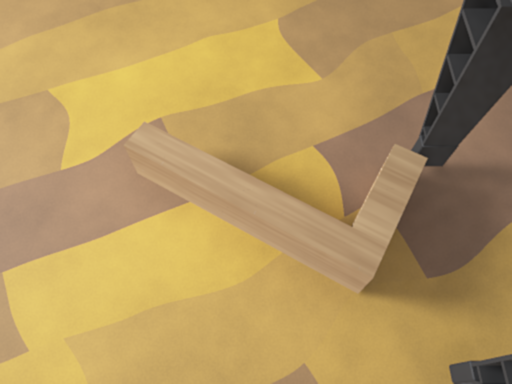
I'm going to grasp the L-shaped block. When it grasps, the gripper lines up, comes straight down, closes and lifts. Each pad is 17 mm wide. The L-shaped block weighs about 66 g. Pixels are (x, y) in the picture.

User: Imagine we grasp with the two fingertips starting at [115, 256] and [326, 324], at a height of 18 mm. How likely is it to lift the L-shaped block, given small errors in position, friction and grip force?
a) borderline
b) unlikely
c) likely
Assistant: b
